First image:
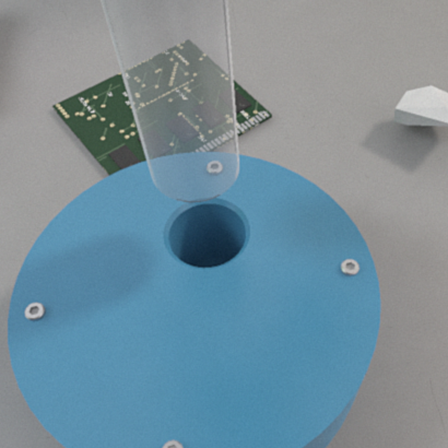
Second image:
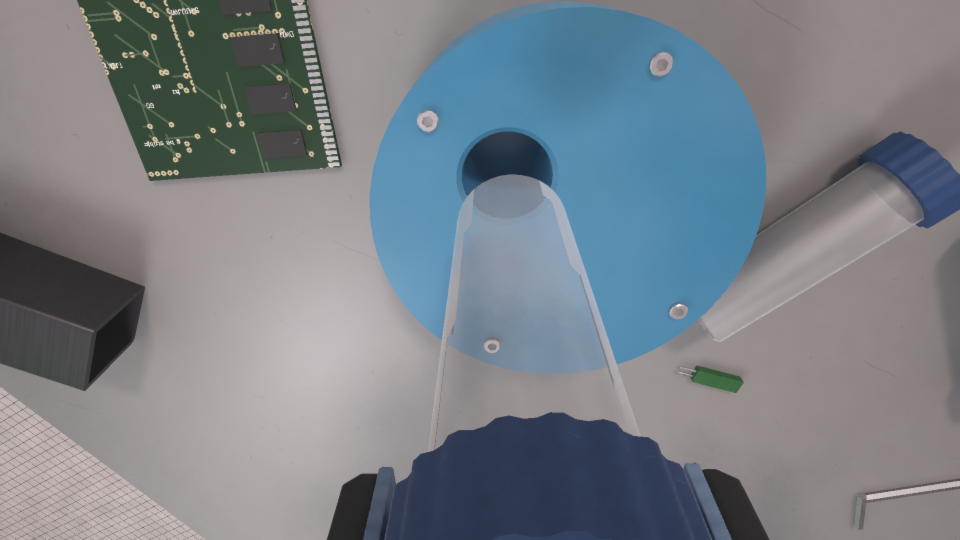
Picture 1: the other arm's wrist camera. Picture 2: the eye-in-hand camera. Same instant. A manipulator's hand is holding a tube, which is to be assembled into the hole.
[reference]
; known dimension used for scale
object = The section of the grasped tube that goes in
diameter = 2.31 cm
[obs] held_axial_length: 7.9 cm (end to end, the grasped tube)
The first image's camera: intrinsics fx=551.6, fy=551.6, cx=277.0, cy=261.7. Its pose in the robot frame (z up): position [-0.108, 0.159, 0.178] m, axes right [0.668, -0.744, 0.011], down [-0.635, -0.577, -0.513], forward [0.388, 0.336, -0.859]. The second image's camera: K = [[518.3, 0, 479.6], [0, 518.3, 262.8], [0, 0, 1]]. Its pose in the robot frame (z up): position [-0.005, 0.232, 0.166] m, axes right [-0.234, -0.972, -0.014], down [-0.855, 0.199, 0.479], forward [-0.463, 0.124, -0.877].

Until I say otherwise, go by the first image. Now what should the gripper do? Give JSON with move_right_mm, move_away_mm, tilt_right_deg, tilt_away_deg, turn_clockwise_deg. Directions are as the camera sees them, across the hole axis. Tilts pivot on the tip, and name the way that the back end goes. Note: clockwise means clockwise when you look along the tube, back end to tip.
{"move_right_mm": 0.0, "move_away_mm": 0.0, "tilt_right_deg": 0, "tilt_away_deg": 0, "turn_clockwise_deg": 0}
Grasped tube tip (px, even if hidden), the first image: (195, 169)
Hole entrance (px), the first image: (206, 232)
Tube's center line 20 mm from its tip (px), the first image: (185, 112)
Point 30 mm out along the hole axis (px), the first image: (195, 167)
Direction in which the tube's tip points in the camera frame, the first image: [-0.01, 0.51, 0.86]
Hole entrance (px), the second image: (507, 178)
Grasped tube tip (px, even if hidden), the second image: (511, 225)
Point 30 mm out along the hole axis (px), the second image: (511, 226)
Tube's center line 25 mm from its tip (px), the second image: (517, 286)
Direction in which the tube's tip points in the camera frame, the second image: [0.01, -0.48, 0.88]
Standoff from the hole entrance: 29 mm
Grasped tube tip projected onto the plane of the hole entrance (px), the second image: (507, 178)
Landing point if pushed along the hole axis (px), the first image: (206, 232)
